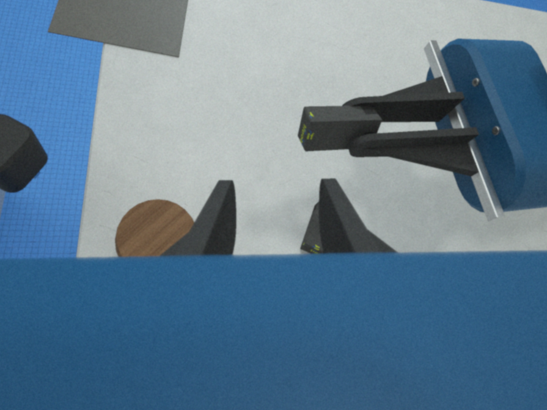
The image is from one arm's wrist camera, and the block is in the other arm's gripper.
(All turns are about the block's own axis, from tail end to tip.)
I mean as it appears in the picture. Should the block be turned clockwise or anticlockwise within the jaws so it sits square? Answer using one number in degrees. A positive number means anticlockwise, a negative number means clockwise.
-23.4

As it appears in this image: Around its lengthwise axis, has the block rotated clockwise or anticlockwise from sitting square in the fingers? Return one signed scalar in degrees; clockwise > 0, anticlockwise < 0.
-23.4

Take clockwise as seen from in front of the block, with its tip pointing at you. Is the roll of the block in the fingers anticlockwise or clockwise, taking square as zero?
anticlockwise

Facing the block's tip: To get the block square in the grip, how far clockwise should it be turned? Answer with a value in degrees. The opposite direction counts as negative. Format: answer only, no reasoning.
23.4
